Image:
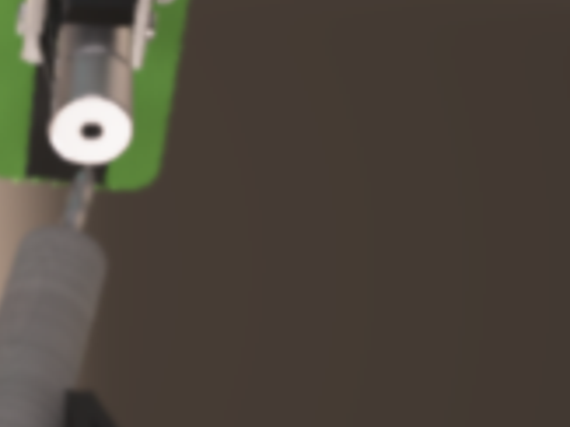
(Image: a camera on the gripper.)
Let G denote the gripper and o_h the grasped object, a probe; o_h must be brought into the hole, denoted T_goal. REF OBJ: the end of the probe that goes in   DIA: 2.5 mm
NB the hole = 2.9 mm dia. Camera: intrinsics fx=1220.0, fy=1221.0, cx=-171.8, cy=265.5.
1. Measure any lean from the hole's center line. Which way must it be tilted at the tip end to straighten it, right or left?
left

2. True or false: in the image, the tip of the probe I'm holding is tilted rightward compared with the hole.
True

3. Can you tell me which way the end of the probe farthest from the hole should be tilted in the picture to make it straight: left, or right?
Right

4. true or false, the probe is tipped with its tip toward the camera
true

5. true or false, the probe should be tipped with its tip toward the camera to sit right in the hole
false

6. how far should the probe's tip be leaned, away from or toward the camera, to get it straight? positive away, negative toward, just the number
+6°
